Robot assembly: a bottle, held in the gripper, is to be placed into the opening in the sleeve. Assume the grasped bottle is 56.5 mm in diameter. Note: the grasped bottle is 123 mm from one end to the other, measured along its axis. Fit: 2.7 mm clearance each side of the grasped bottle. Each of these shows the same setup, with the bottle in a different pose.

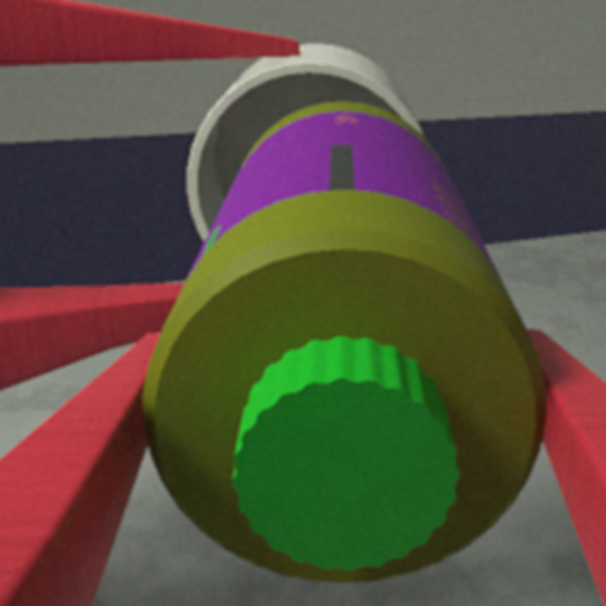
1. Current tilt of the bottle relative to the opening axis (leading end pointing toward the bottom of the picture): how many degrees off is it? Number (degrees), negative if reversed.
0

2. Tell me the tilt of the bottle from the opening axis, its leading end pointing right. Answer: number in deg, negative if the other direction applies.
0

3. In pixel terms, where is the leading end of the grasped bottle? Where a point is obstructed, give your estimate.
[342, 210]

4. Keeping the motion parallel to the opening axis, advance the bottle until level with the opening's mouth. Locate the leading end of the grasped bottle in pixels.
[342, 199]

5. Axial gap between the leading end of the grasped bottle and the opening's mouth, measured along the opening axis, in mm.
Can't tell exactly from nearly end-on: roughly 3 to 27 mm. A side view would settle it.

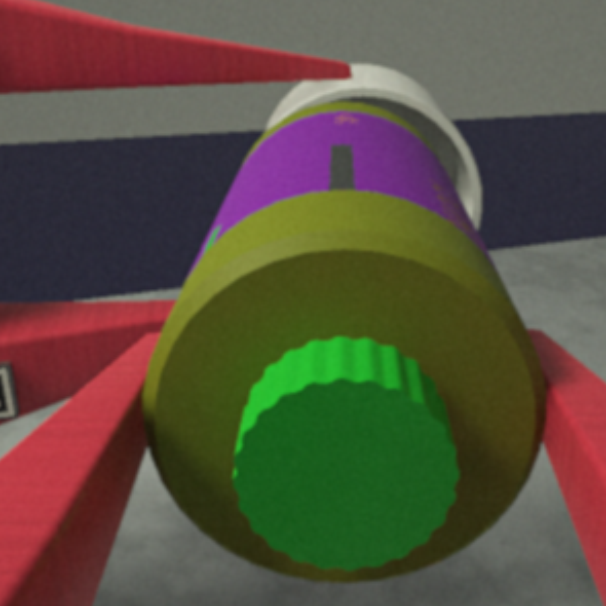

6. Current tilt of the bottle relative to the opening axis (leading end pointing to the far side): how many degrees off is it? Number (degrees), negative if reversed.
0

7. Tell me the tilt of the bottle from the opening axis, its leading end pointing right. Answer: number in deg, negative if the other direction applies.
0

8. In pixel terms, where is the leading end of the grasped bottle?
[342, 210]

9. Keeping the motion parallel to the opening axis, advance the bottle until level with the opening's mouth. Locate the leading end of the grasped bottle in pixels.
[342, 194]

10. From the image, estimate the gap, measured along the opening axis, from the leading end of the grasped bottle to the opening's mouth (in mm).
15.9 mm

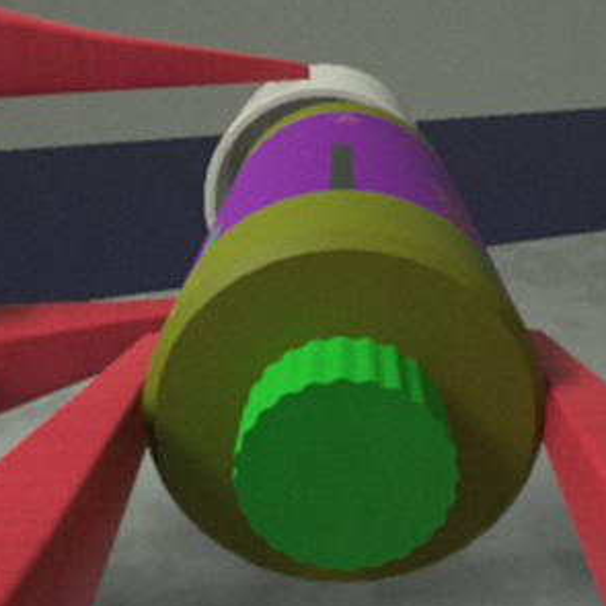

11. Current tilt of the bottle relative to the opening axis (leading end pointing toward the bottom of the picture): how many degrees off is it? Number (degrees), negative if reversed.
0

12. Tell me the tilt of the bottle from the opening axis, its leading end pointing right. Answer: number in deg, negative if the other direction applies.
0

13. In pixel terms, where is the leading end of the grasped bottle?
[342, 210]

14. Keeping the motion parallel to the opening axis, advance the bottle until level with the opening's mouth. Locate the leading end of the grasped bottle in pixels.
[342, 191]

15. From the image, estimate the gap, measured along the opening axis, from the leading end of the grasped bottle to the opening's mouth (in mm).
20.0 mm

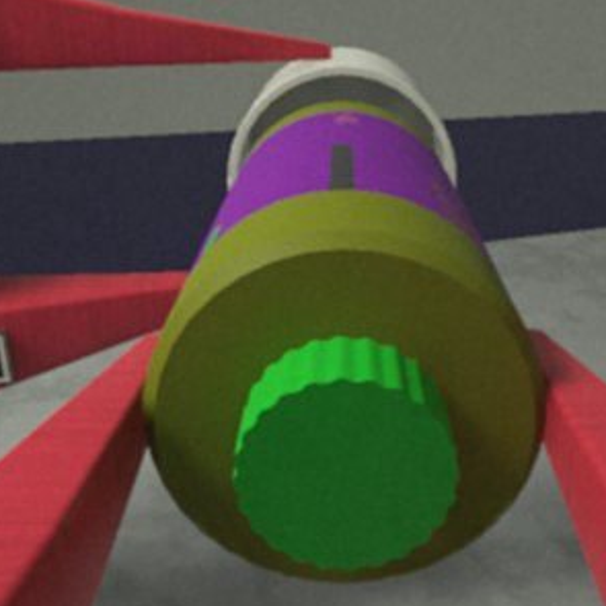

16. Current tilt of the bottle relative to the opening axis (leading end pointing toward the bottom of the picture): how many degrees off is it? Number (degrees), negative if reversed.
0

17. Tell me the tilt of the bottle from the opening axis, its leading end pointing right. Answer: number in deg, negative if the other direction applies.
0

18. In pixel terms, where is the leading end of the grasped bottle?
[342, 210]

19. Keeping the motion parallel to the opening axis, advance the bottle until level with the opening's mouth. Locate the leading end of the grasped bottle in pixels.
[342, 182]

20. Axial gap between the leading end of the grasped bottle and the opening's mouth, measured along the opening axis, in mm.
Can't tell exactly from nearly end-on: roughly 21 to 47 mm. A side view would settle it.

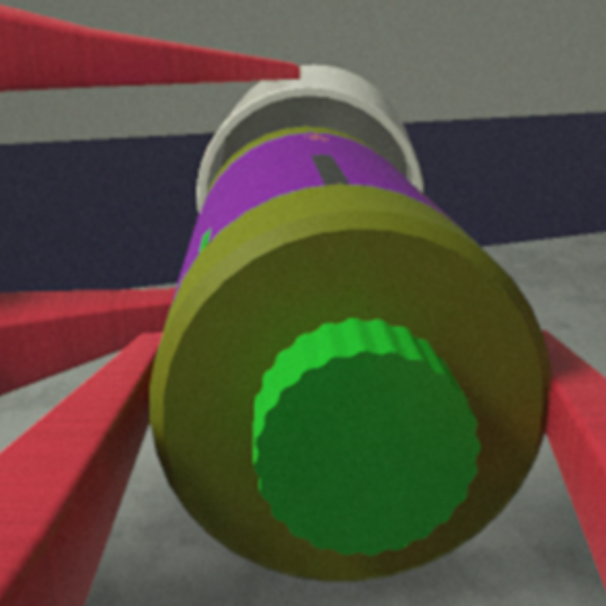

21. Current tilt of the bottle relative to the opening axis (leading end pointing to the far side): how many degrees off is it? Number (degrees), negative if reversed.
5

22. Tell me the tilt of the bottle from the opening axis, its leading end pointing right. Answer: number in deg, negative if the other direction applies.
-5

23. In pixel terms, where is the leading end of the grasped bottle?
[307, 235]

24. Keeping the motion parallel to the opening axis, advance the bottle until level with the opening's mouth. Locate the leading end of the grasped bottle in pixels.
[311, 204]

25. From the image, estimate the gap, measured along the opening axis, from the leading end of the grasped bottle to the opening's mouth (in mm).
29.9 mm
